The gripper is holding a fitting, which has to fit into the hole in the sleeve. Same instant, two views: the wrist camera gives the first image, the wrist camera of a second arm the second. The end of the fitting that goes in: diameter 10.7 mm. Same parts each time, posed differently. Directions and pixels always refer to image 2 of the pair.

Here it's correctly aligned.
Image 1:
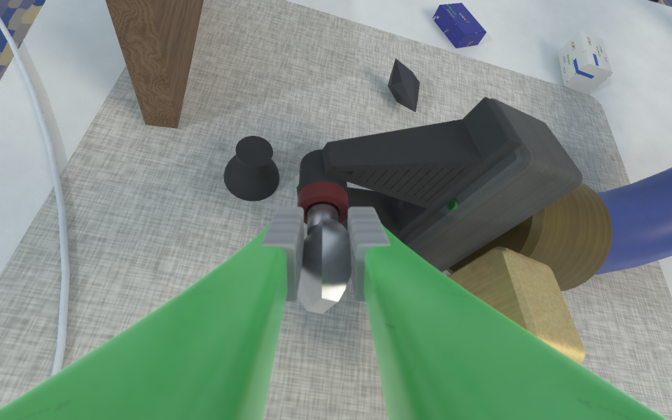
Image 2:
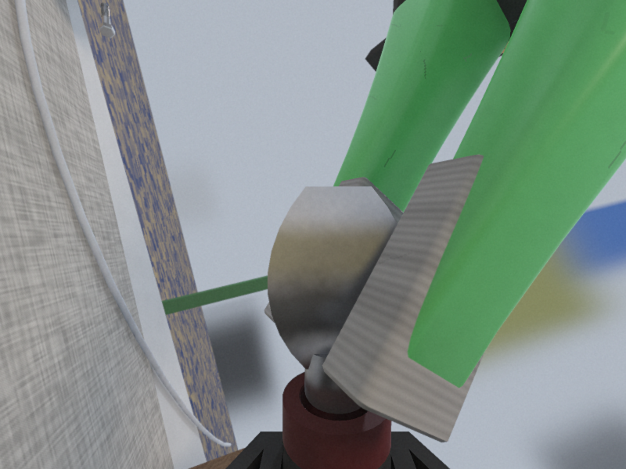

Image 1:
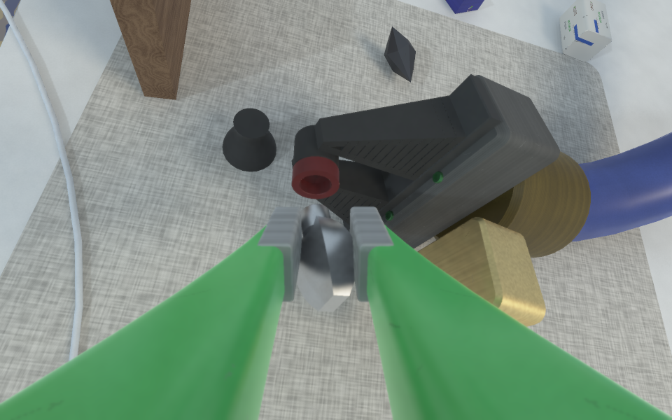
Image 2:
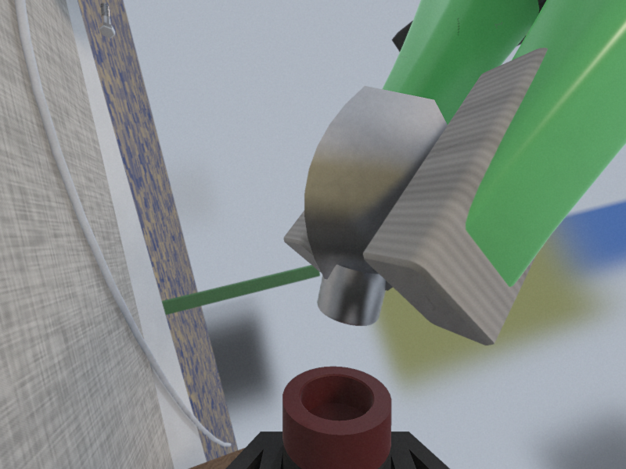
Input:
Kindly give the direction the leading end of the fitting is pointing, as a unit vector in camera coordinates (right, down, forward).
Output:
[-0.19, 0.97, 0.17]
